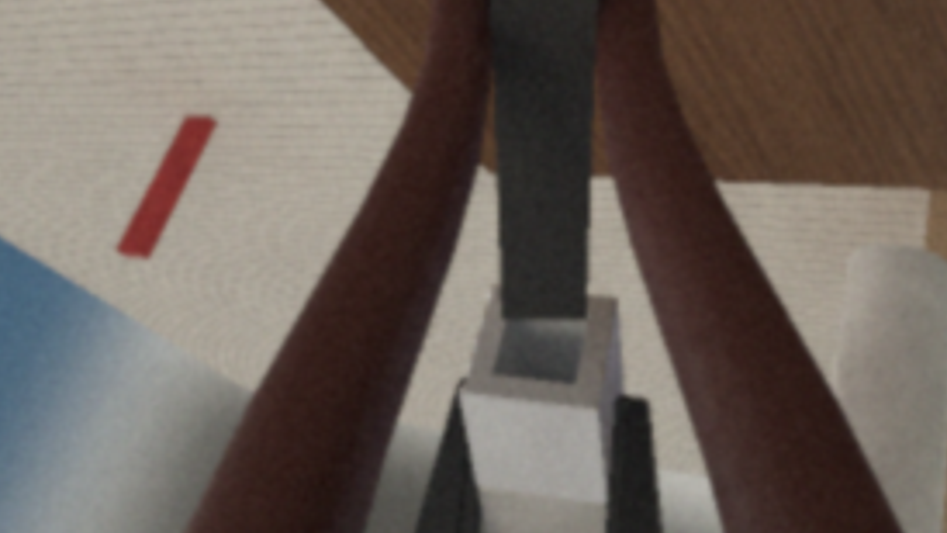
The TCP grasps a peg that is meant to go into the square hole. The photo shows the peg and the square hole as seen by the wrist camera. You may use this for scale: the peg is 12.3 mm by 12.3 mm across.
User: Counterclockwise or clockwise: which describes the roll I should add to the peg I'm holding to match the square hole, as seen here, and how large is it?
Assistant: Clockwise, 11°.
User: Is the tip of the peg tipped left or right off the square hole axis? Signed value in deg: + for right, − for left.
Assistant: -5
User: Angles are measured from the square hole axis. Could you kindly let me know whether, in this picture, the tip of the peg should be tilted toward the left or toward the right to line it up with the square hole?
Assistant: The tip should be tilted toward the right.
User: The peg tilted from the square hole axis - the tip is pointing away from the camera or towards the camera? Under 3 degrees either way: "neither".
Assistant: neither
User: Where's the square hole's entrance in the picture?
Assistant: (541, 343)
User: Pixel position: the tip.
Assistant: (544, 287)
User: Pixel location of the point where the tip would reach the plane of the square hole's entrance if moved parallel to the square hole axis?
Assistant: (549, 333)
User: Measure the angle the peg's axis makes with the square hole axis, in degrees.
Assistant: 5
